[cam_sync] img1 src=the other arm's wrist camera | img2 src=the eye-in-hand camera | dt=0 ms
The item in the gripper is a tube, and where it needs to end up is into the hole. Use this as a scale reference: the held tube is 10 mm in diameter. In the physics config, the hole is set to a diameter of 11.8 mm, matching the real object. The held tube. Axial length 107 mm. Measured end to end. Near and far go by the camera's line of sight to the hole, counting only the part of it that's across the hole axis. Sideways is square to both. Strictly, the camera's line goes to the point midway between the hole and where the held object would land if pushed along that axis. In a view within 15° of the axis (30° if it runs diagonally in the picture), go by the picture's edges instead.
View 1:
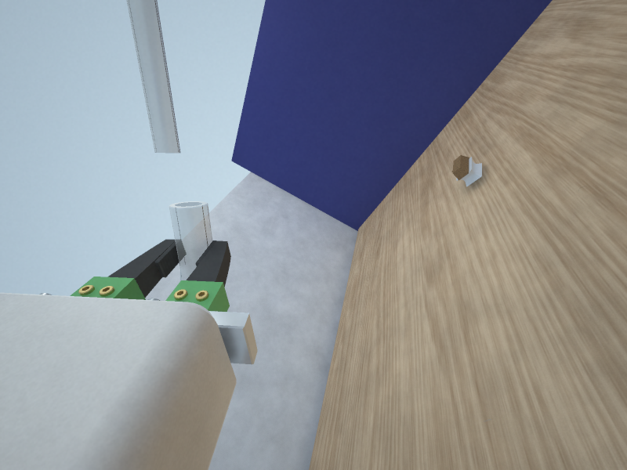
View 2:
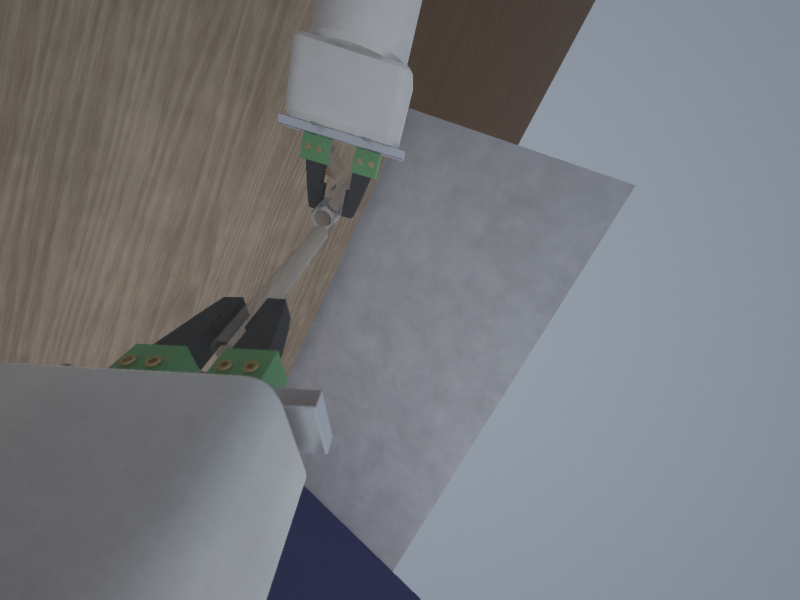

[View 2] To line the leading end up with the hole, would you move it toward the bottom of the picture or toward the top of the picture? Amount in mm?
up, 0.7 mm
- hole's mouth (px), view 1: [188, 204]
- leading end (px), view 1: [168, 152]
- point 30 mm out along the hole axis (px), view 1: [178, 136]
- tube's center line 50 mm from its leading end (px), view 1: [144, 14]
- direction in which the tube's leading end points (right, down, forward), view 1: [-0.01, 0.95, 0.32]
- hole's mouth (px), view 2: [322, 218]
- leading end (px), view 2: [320, 232]
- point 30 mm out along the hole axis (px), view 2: [307, 235]
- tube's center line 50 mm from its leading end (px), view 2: [289, 271]
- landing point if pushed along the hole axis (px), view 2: [330, 219]
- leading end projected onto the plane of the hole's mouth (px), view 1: [176, 204]
